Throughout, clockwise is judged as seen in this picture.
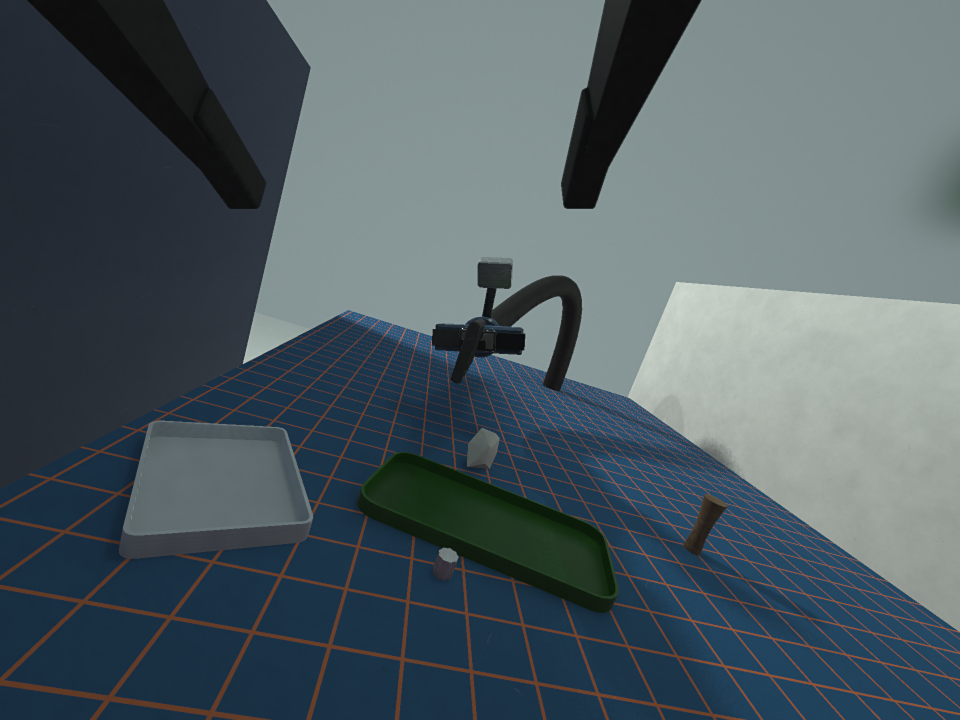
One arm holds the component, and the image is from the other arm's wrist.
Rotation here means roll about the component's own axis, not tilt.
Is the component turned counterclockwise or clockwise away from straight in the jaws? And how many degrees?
Clockwise, 16.0°
